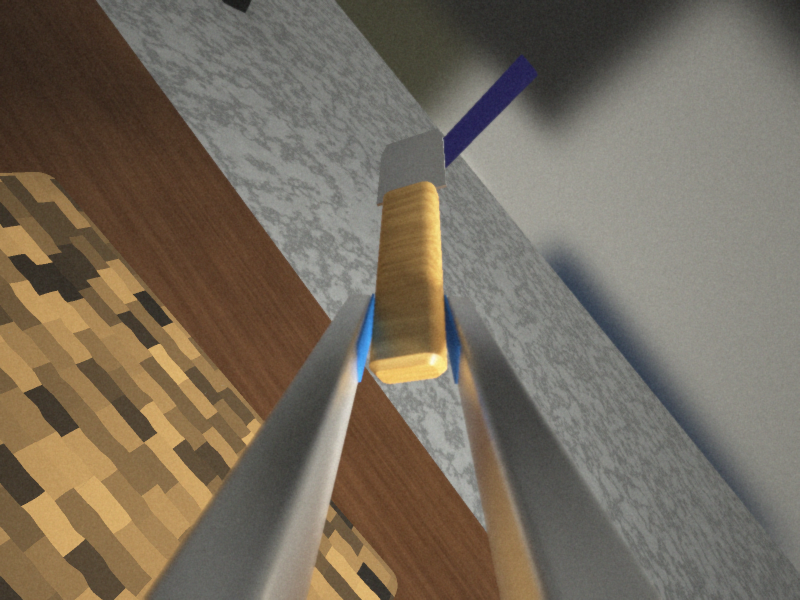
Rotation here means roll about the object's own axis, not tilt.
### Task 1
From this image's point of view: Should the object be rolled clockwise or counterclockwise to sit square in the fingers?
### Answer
clockwise

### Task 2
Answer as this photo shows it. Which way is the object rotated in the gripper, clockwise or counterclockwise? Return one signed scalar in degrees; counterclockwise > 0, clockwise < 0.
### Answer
20

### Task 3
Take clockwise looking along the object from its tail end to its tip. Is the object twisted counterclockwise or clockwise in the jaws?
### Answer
counterclockwise
